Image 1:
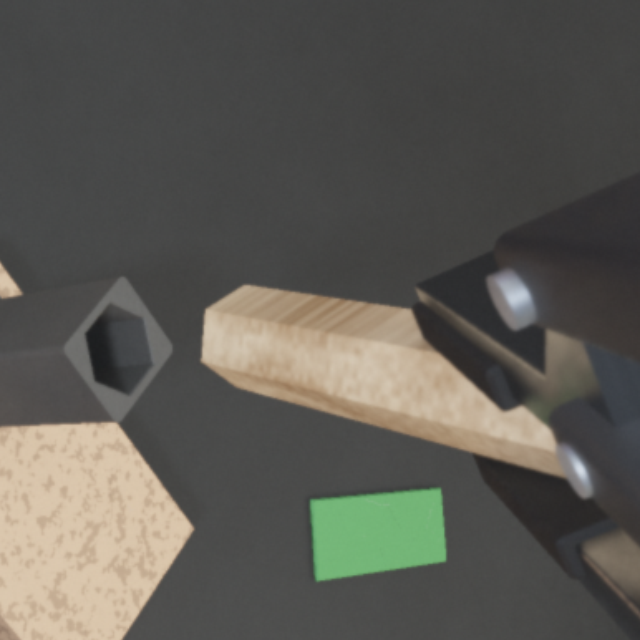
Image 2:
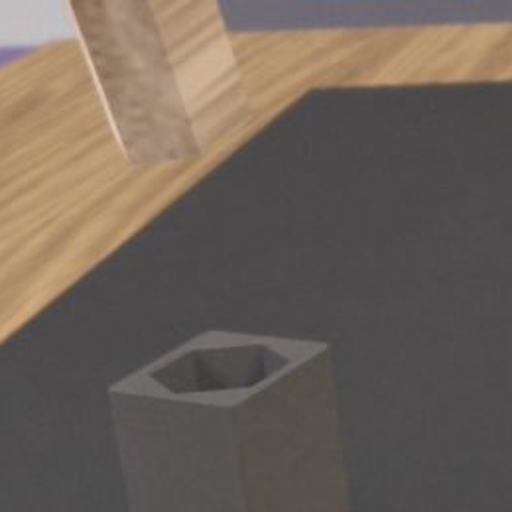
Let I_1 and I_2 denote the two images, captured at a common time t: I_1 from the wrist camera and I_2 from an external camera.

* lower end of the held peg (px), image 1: (240, 336)
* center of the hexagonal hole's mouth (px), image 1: (120, 348)
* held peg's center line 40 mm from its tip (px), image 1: (438, 377)
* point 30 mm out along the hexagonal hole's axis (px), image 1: (257, 333)
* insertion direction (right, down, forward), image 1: [-0.60, 0.12, 0.79]
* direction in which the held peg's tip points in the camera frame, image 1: [-0.42, -0.09, 0.90]
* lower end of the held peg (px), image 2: (182, 125)
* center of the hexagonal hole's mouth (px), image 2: (220, 366)
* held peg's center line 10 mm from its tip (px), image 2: (152, 38)
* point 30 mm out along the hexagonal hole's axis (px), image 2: (178, 94)
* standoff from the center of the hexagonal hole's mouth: 26.8 mm
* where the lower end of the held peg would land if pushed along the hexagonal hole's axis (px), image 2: (219, 367)
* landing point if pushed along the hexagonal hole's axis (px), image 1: (120, 349)

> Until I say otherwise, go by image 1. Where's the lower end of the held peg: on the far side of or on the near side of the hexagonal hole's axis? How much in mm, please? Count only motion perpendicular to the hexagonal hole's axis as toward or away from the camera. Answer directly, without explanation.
near side, 0.1 mm

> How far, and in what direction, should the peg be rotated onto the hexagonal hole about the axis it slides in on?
12 degrees counterclockwise

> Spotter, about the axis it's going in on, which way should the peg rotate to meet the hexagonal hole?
Counterclockwise

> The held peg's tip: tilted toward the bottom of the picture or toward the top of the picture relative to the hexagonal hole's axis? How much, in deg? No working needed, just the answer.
up, 11°

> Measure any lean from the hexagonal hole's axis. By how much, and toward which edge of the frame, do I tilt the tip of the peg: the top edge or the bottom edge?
11° toward the bottom edge

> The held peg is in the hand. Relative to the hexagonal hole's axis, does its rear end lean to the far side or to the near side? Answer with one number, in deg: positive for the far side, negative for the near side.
-13

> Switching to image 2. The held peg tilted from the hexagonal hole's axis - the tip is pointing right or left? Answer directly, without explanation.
right

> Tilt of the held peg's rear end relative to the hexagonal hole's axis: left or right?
left
